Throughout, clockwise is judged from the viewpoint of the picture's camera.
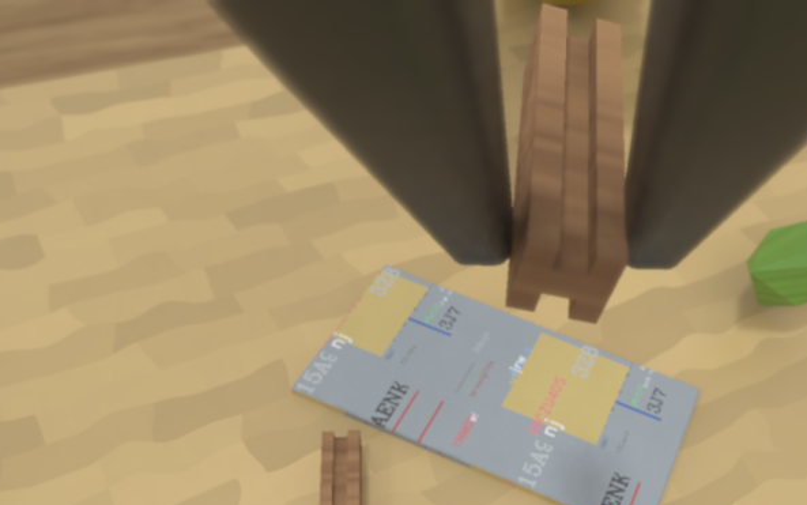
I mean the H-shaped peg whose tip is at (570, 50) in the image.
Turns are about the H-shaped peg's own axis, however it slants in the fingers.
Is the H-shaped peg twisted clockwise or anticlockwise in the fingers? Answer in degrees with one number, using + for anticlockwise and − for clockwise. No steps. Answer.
-15
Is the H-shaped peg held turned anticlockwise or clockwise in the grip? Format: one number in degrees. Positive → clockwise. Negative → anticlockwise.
15
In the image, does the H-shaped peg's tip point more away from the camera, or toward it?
away
